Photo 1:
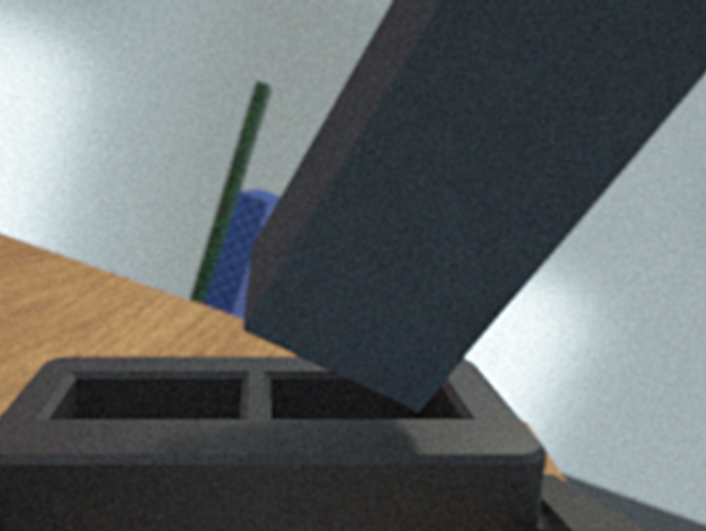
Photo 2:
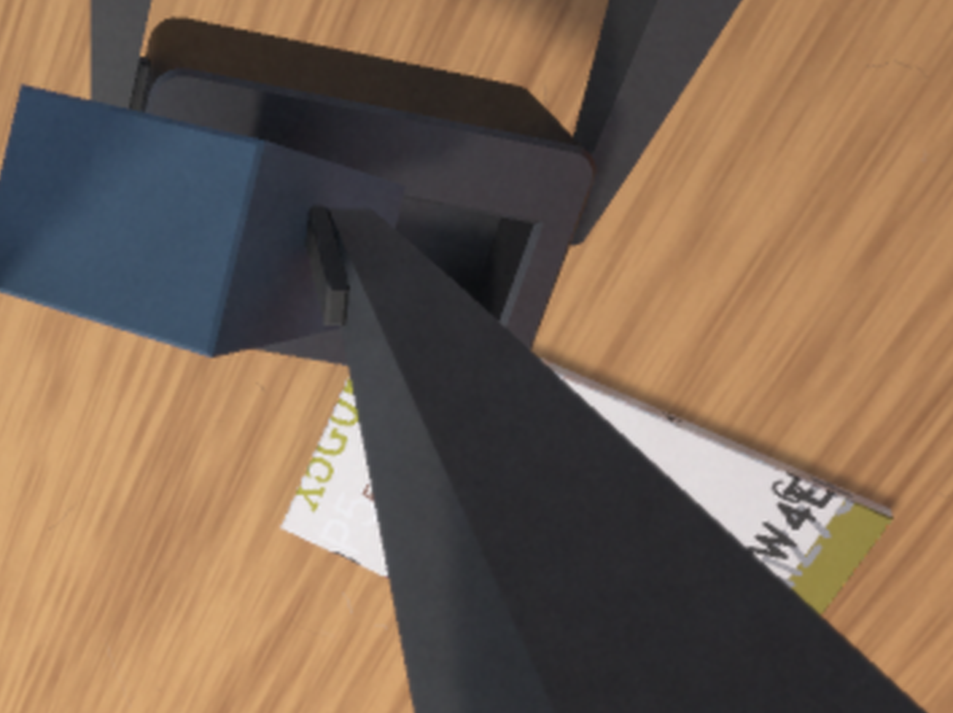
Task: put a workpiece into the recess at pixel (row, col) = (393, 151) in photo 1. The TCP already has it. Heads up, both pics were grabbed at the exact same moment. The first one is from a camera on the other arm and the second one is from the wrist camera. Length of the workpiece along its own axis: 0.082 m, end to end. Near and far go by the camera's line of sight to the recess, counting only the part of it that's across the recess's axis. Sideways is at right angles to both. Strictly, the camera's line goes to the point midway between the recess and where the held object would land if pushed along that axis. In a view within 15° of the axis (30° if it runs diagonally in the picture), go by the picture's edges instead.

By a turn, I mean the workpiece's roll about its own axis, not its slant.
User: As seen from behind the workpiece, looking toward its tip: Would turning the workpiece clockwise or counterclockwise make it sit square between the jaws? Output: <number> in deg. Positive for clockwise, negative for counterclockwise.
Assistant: -14
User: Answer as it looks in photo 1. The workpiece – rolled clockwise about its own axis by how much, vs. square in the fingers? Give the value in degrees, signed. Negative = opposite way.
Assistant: 14
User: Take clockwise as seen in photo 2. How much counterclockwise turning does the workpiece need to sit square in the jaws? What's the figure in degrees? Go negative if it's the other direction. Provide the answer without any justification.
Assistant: 14
